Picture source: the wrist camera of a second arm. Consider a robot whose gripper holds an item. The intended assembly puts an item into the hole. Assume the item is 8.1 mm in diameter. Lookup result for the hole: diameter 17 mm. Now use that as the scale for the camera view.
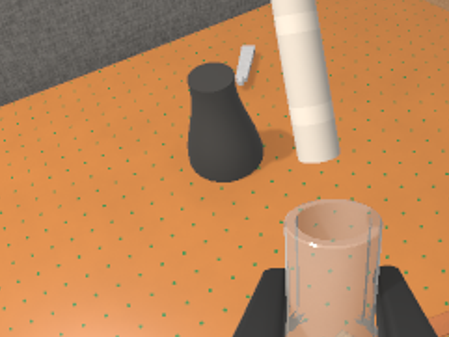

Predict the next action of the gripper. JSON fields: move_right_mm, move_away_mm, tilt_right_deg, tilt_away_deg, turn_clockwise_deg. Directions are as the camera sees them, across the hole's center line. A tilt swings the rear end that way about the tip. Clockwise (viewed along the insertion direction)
{"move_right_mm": 3.1, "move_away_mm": 8.8, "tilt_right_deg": 9, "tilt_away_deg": -4, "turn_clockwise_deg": 0}
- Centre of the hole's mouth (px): (333, 220)
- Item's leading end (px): (319, 155)
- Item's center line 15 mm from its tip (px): (306, 80)
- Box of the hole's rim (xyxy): [295, 202, 371, 240]
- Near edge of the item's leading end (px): (318, 162)
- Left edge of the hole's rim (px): (295, 219)
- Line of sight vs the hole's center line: 58 deg
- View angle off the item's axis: 72 deg
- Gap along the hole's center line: 20 mm
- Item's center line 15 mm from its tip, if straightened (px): (319, 80)
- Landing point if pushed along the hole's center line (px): (318, 241)
